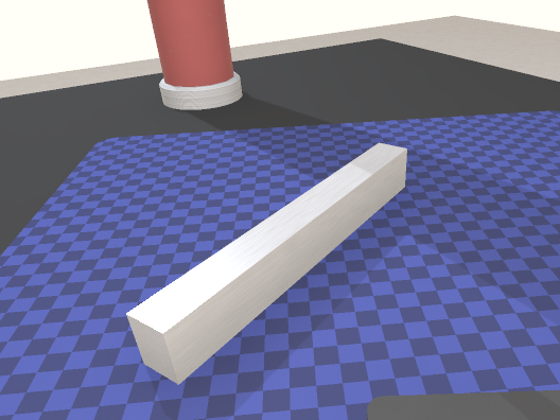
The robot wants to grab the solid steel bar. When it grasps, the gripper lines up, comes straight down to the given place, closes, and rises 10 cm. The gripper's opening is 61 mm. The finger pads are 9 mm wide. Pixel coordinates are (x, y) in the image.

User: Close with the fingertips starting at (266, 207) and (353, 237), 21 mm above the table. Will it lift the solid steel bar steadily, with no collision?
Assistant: Yes.
